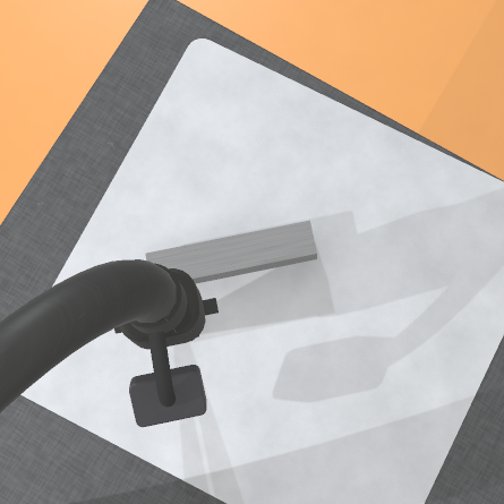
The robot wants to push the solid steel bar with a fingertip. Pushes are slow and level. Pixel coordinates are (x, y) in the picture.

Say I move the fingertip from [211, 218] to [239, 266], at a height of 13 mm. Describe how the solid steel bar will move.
It slides along with almost no turn.
